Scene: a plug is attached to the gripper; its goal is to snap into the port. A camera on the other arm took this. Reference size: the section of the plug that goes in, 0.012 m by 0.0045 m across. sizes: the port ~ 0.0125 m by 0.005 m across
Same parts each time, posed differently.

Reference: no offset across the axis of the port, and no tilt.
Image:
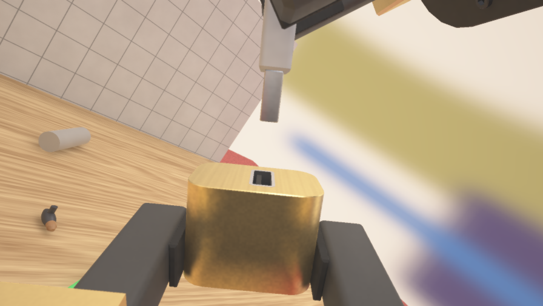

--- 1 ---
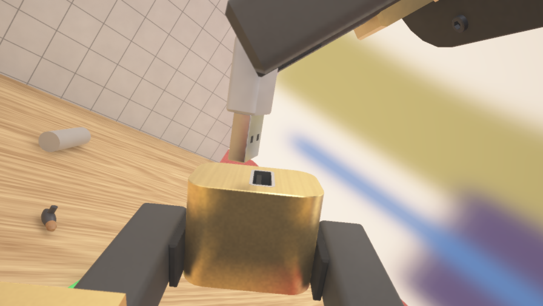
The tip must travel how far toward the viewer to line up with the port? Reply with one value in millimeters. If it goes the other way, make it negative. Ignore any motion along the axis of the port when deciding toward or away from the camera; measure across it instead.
-0.5

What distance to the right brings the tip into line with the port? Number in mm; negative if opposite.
5.5

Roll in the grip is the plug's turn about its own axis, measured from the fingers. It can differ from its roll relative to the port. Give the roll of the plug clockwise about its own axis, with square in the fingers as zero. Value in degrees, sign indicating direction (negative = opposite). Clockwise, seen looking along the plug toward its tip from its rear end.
15
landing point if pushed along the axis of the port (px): (242, 176)
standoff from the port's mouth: 5.2 mm

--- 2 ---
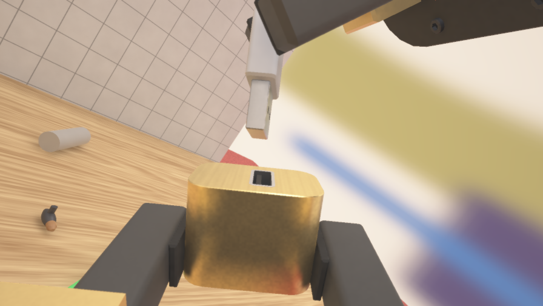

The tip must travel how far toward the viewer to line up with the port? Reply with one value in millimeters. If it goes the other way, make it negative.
-3.7

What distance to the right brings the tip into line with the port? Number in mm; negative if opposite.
2.5

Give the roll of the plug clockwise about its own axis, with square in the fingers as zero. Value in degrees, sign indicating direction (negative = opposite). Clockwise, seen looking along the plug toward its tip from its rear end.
16
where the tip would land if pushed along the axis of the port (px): (252, 181)
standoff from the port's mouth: 12.3 mm

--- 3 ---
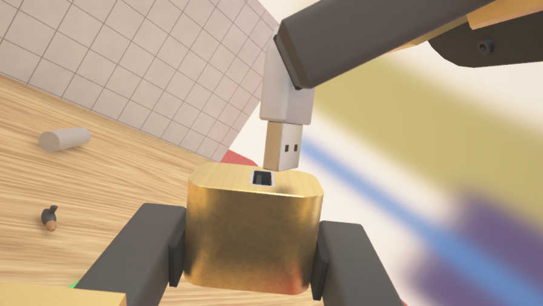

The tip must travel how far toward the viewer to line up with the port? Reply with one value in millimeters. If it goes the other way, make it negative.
-1.9

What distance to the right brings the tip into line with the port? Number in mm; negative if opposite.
-4.7

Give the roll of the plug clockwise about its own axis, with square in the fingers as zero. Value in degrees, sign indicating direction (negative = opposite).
31
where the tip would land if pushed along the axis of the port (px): (279, 181)
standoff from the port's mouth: 3.7 mm

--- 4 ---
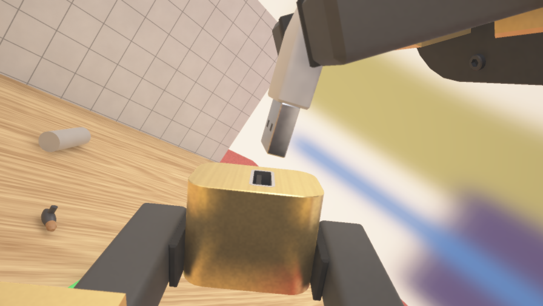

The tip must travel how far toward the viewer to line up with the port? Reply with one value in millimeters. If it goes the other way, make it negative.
-5.3

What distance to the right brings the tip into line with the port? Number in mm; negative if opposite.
-1.6

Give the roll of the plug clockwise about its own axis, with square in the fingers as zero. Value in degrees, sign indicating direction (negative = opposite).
0
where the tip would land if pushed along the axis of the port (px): (267, 184)
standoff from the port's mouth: 9.2 mm

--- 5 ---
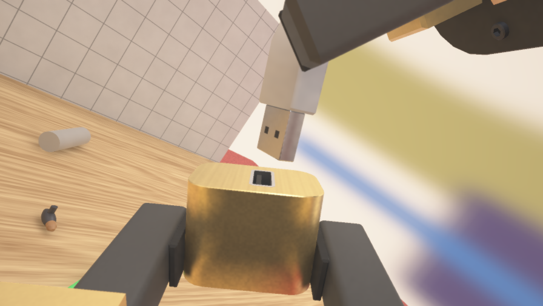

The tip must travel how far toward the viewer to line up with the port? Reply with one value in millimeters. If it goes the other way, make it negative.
-3.2

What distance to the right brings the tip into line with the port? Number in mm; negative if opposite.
-2.4

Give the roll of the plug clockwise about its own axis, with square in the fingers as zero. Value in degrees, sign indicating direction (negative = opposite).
-28
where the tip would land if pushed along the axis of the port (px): (271, 182)
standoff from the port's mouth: 7.4 mm

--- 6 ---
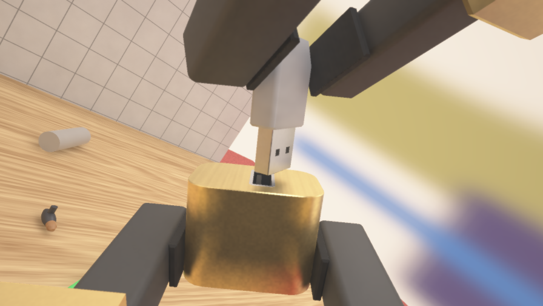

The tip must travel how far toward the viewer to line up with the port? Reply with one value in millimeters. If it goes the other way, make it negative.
0.3

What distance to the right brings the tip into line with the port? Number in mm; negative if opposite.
-2.6

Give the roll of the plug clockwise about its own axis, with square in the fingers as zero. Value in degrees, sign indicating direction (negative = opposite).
-26
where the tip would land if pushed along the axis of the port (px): (272, 178)
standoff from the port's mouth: 2.4 mm
